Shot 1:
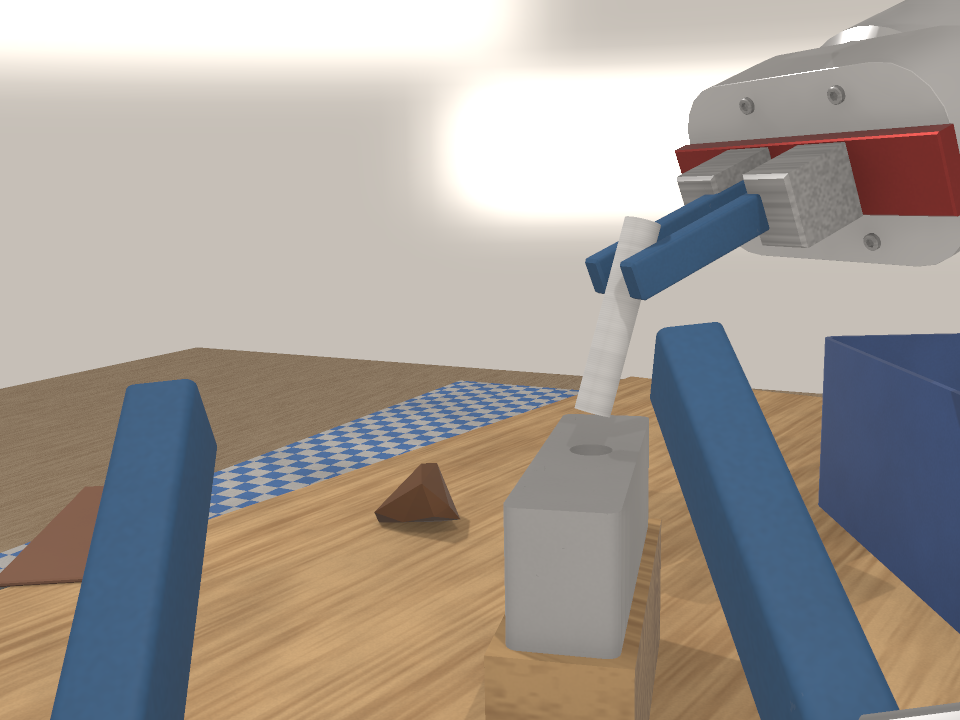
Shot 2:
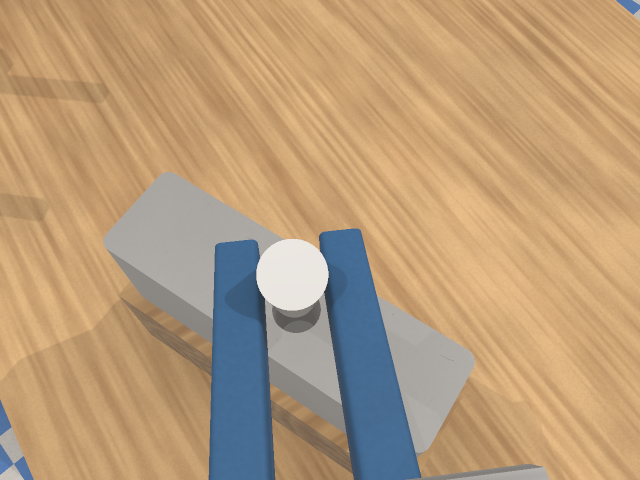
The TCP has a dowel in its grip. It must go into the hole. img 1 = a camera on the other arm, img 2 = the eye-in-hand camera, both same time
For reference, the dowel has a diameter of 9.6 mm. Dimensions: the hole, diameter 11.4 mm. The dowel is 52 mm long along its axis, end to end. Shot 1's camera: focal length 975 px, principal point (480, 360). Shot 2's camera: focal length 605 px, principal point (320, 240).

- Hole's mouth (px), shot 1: (591, 449)
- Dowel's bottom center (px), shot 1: (592, 412)
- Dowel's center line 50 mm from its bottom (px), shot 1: (641, 227)
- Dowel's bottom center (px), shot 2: (294, 295)
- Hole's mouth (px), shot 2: (296, 309)
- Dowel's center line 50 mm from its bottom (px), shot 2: (292, 275)
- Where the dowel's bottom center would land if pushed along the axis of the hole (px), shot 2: (296, 310)
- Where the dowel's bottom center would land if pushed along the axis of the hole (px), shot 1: (592, 449)
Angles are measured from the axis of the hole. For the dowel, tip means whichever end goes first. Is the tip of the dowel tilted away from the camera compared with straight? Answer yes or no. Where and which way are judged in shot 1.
no
